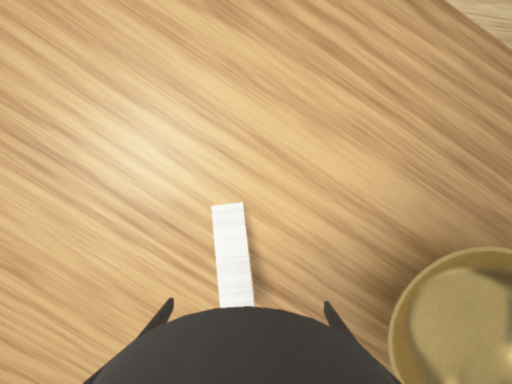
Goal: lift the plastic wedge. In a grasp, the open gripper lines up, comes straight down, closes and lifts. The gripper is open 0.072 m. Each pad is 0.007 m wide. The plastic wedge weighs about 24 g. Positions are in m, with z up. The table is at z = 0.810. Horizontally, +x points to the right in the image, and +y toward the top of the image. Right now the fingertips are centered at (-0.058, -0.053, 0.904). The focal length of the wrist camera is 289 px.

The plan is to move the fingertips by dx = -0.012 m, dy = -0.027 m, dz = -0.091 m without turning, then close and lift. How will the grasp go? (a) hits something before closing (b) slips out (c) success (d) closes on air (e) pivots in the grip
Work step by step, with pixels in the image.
Open fingertips: (190, 280) and (280, 282)
Their height above the table: 0.003 m
Way in: clear.
The fingers overlap it by 0.021 m from their tips.
Width at the pads: 0.025 m
Once gripped, the pads press on it about 5° from head-on.
Weight: about 24 g
Center of mass: (234, 265), 0.016 m horizontally from the middle of where it's gripped
The pads can hold that.
Answer: c
